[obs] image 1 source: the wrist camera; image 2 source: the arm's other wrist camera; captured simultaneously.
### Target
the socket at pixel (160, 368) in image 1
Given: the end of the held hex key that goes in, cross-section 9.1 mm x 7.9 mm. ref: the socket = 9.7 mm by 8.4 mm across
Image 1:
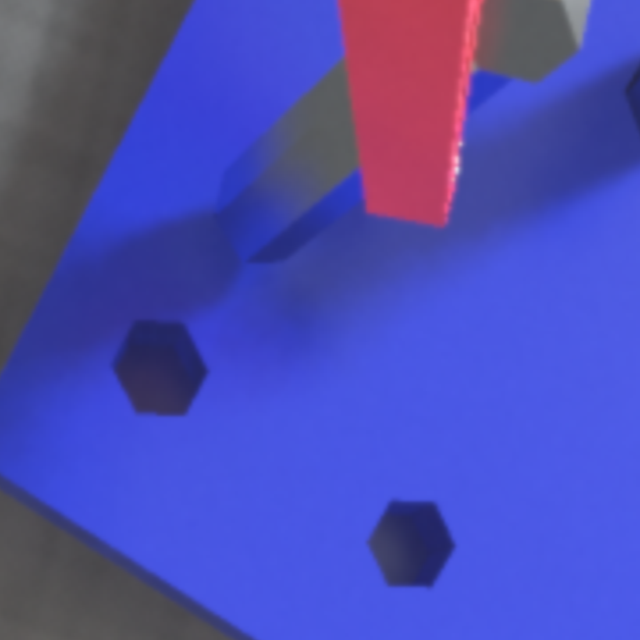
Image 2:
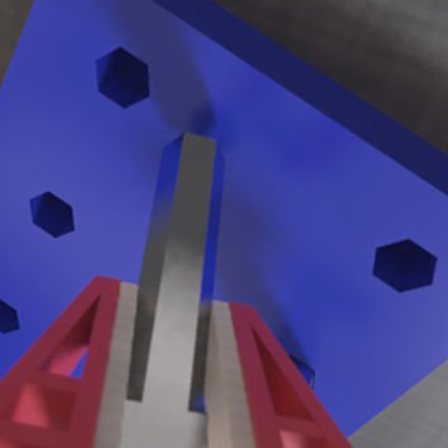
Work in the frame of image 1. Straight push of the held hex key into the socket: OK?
No. Swing the held hex key's tail end 23° to the left and 10° toward the bottom of the picture, pivoting on its tip. Twist it 13° clockwise, as seen from its tail end. Move the held hex key 8.6 mm to the left and 12.2 mm toward the bottom of the picture. Then guide it straight in.
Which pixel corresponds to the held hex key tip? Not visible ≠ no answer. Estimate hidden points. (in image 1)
[250, 219]
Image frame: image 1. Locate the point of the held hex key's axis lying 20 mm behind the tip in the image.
[373, 113]
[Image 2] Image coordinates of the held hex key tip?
[194, 151]
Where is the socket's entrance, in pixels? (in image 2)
[122, 78]
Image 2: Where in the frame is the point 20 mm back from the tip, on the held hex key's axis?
[178, 274]
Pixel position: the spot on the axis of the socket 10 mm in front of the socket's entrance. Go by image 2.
[92, 102]
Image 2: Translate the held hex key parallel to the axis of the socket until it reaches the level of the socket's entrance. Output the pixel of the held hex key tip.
[203, 139]
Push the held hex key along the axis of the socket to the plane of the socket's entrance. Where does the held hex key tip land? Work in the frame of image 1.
[244, 233]
